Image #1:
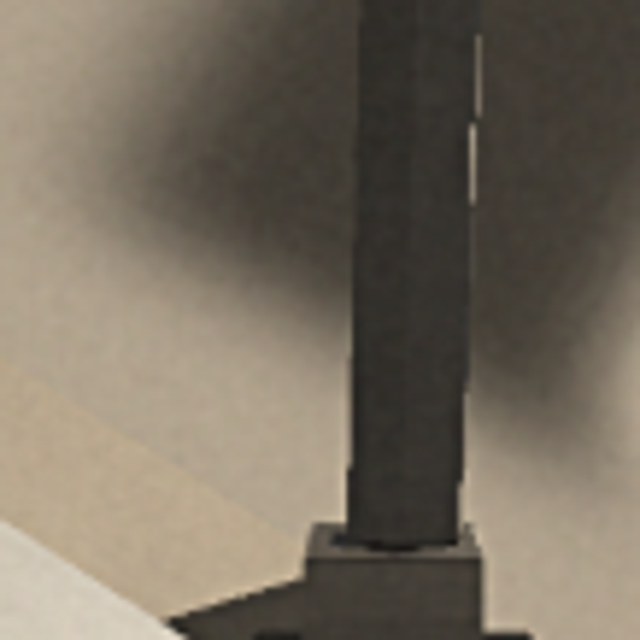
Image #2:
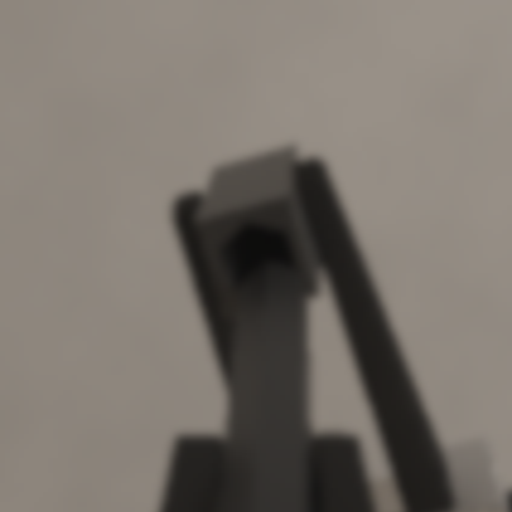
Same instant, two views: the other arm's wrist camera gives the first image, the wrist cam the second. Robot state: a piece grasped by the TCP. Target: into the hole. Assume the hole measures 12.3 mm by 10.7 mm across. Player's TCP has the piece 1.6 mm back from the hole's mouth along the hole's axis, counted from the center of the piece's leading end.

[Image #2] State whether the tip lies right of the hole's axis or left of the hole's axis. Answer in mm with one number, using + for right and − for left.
3
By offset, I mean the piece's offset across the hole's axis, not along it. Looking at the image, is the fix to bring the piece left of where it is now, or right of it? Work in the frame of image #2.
The fix is to bring it left.
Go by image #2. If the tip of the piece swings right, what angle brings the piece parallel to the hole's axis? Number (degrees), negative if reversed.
1.5
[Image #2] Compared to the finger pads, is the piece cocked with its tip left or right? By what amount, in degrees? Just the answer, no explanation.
1.2 deg right
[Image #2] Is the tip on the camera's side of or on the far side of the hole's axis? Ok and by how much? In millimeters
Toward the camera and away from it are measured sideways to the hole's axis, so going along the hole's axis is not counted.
4 mm to the far side
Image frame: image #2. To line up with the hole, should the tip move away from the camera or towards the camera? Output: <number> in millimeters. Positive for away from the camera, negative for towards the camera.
-4
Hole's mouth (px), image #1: (393, 539)
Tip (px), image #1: (405, 531)
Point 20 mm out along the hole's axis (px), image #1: (393, 302)
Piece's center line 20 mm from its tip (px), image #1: (412, 286)
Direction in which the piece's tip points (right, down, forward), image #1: [-0.03, 0.99, 0.10]
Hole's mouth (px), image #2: (258, 259)
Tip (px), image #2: (274, 294)
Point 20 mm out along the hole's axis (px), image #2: (250, 302)
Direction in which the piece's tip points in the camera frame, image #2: [0.05, -0.28, 0.96]
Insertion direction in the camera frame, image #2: [0.08, -0.29, 0.95]
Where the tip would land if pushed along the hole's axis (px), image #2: (275, 291)
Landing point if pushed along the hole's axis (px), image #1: (405, 551)
